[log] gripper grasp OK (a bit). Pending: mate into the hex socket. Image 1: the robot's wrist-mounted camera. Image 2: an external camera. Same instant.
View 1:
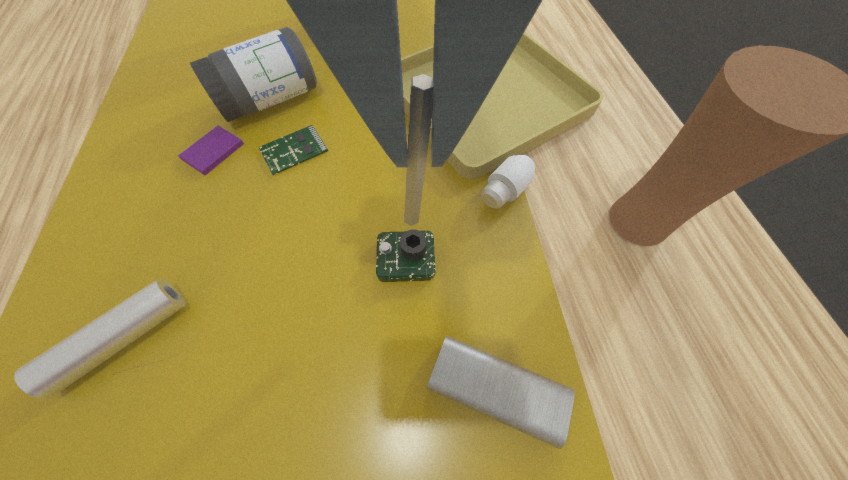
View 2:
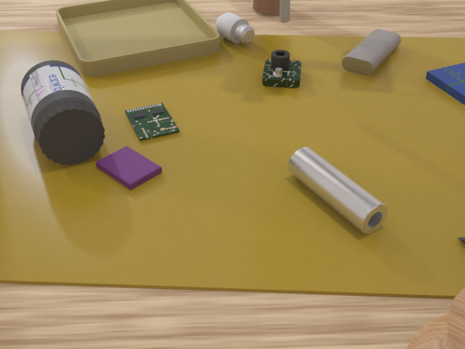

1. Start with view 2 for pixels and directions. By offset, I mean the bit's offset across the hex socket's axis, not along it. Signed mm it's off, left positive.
-2.0 mm

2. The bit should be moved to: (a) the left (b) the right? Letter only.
a

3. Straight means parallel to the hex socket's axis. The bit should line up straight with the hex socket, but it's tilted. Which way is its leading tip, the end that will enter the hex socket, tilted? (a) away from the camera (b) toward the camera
b

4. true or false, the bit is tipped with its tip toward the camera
true
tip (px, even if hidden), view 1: (411, 219)
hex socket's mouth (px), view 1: (413, 241)
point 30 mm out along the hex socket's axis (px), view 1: (411, 214)
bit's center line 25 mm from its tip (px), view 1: (413, 188)
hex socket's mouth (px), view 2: (280, 53)
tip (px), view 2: (284, 21)
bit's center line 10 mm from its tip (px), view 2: (284, 9)
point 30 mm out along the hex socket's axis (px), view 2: (282, 19)
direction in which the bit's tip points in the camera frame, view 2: [0.02, 0.85, 0.53]
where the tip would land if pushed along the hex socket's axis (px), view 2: (282, 53)
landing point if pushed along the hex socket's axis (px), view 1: (413, 244)
